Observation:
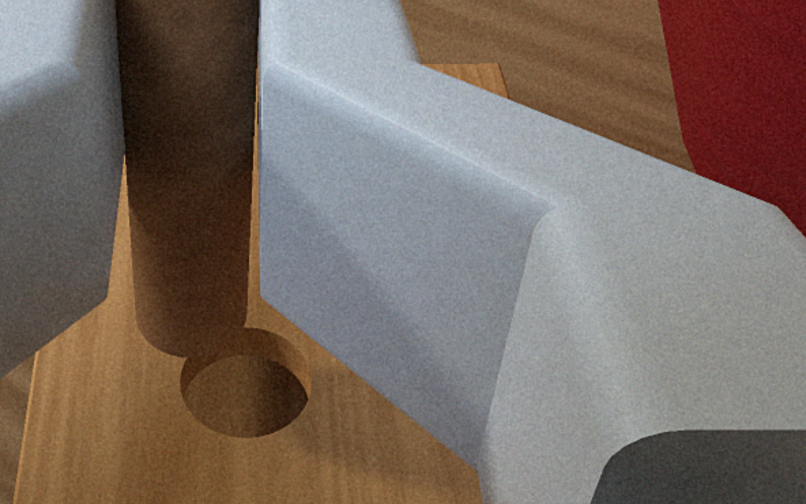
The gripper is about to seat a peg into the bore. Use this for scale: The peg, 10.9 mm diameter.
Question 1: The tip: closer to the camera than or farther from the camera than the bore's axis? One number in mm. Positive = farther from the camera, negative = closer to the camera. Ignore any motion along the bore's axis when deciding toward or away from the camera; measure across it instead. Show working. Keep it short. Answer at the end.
Tip at (191, 311), bore at (245, 380)
Gap along the axis ≈ 9.7 mm
Pushed straight in, it lands at (194, 371)
Its miss has a component of 10.8 px farther from the camera
Scale that way ≈ 8.11 px/mm
Offset = 10.8 / 8.11 = 1.3 mm
Final answer: 1.3
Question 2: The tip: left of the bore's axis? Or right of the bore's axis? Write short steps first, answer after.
Tip at (191, 311), bore at (245, 380)
Gap along the axis ≈ 9.7 mm
Pushed straight in, it lands at (194, 371)
Its miss has a component of 51.3 px left
Scale that way ≈ 9.71 px/mm
Offset = 51.3 / 9.71 = 5.3 mm
Final answer: Left
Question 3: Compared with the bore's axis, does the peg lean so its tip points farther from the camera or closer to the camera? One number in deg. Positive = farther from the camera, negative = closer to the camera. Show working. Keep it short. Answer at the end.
If it were straight, the peg would be seen about 39° from end-on
It's seen about 38° from end-on
Its back end leans 39 - 38 = 1° closer to the camera, so its tip points farther from the camera
Final answer: 1
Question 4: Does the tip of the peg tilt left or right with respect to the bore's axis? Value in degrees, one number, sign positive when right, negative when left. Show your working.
Tip at (191, 311)
30 mm back along its center line: (188, 79)
If it were straight, that would be at (180, 73)
The difference has a component of 8.3 px right
At about 12.44 px/mm, that's 8.3 / 12.44 = 0.7 mm
Its back end leans asin(0.7 / 30) = 1° that way, so its tip points left
Final answer: -1
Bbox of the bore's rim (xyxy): [180, 327, 311, 437]
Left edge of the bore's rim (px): (180, 382)
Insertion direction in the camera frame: [0.00, 0.76, 0.65]
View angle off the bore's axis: 35 degrees
